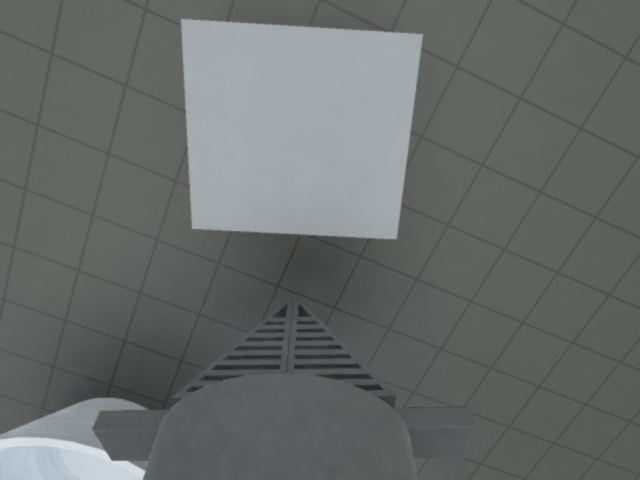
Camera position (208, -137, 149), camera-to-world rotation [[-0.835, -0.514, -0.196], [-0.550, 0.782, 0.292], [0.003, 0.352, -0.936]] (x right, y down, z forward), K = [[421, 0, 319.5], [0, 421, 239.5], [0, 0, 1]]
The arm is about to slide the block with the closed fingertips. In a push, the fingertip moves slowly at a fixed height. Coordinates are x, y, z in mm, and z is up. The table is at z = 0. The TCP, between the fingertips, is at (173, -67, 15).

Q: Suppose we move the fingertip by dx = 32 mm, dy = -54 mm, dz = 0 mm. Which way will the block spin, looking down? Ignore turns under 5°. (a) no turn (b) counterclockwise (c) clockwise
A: a
